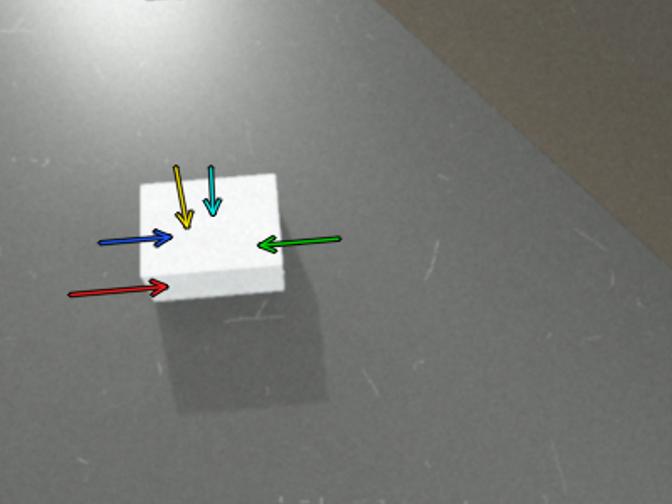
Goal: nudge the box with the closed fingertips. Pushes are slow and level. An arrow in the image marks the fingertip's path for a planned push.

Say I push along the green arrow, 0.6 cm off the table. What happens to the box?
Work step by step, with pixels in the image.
The push goes from (338, 238) to (260, 245).
In the image, it goes mostly left.
The center of mass is at (213, 238). Projected to the push's height, it's at (216, 248).
The push's line passes through the center of mass.
Pushing left, through the center of mass, slides it with almost no turn.
Answer: It slides along with almost no turn.
